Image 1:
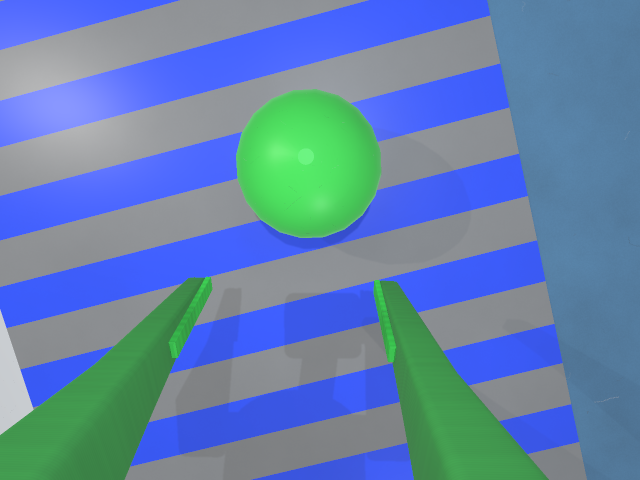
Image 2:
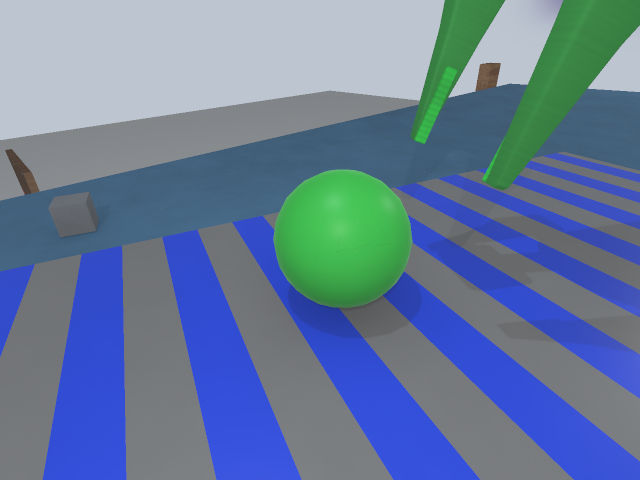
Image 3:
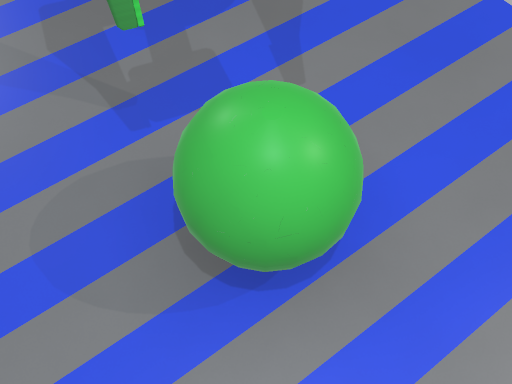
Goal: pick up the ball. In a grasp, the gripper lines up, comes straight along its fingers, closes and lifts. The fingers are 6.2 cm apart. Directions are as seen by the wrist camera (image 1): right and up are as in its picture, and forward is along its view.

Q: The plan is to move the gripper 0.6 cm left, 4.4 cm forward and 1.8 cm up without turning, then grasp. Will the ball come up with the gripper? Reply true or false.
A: false
